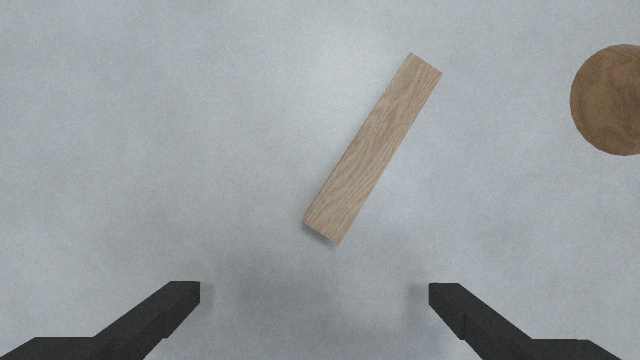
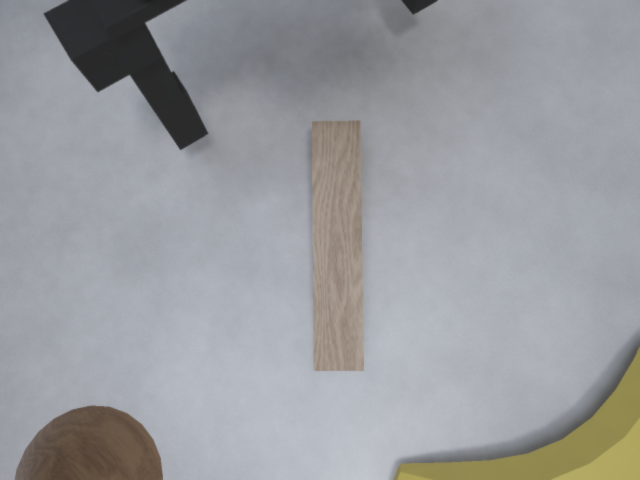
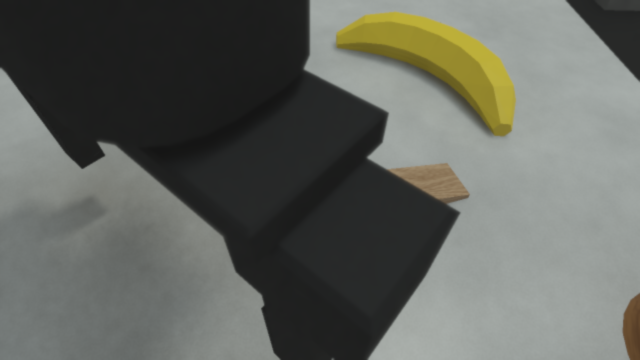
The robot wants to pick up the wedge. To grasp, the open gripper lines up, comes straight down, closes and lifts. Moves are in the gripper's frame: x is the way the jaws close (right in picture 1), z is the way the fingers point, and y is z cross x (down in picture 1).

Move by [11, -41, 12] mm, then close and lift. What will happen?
It slips out of the fingers as they lift.

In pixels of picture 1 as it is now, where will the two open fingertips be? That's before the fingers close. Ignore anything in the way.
[230, 203] and [442, 205]

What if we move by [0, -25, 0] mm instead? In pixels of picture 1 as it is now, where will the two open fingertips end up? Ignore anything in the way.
[200, 239] and [429, 241]

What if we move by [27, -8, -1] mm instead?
[256, 276] and [485, 278]
